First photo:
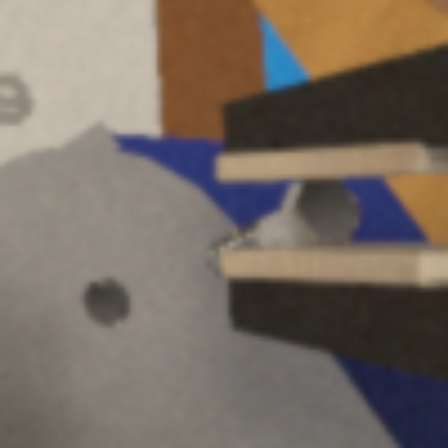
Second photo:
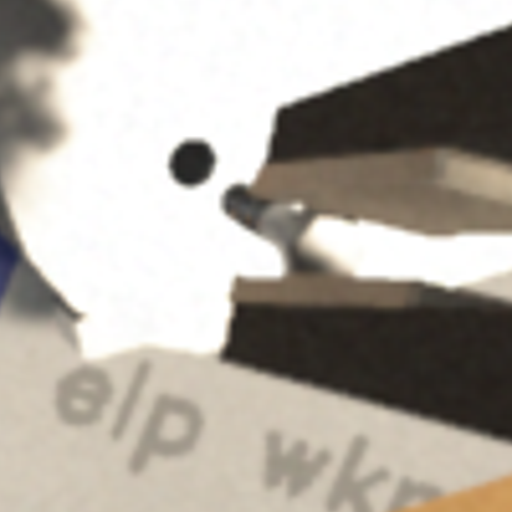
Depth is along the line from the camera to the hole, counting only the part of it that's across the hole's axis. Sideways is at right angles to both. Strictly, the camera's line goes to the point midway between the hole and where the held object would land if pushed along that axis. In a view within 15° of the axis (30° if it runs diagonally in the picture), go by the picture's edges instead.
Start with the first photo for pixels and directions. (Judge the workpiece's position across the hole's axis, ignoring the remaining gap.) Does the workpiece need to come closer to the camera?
Yes.
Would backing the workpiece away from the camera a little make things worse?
Yes
